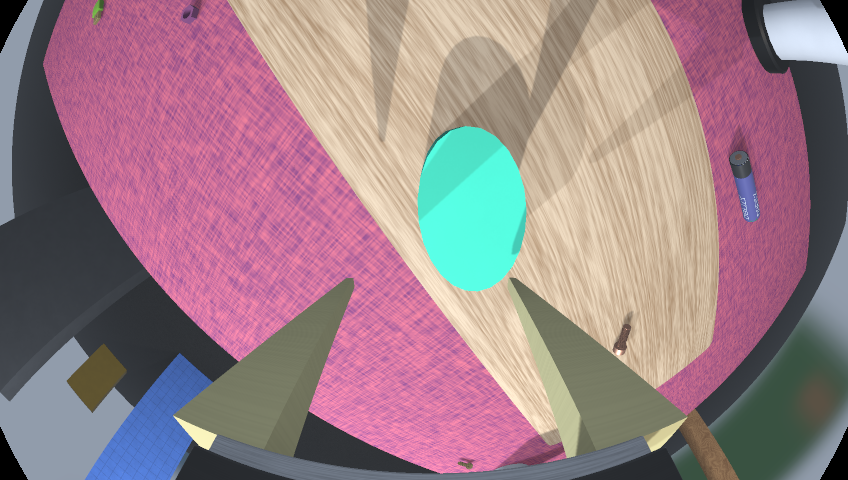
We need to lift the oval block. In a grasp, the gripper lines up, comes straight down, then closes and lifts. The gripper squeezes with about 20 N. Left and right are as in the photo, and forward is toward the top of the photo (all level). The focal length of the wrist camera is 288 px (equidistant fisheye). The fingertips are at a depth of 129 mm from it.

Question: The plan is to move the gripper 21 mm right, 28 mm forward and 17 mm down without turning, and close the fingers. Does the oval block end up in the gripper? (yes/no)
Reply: yes

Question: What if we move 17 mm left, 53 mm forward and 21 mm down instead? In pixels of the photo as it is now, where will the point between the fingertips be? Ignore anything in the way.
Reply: [394, 158]

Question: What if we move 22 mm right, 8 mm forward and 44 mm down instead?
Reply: [469, 233]

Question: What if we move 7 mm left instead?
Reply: [415, 282]

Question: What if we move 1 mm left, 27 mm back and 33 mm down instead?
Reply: [429, 294]

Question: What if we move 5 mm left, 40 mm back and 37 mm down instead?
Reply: [421, 308]
